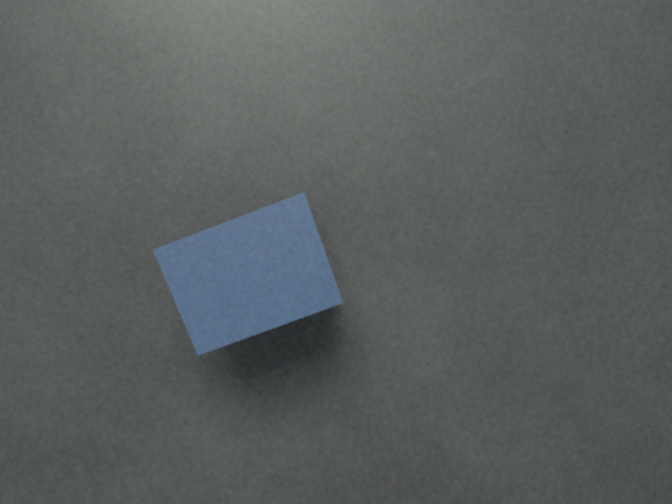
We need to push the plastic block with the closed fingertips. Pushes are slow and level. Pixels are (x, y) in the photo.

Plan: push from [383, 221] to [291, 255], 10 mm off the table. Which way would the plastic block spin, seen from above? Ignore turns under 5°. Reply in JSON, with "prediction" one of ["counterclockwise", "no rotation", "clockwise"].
{"prediction": "no rotation"}
